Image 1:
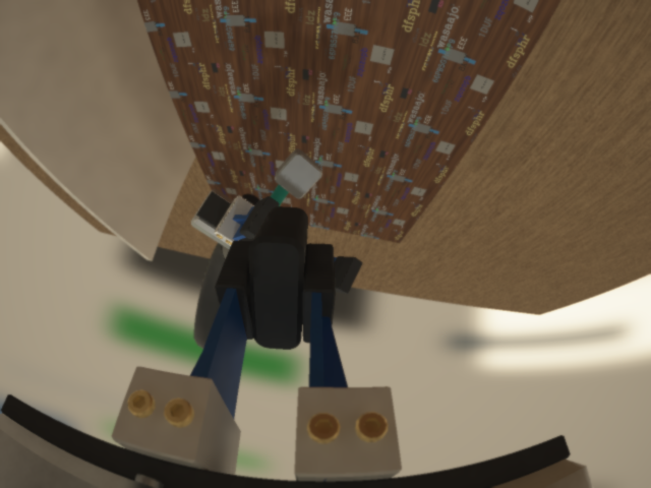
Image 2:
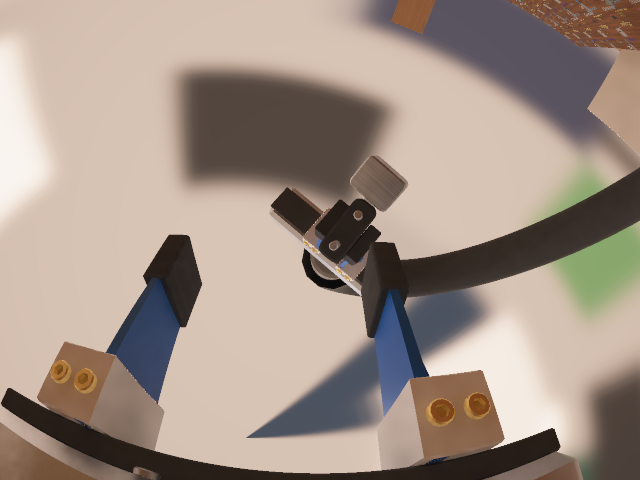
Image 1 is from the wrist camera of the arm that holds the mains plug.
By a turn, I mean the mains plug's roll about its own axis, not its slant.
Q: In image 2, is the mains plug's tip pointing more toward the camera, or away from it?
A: Toward
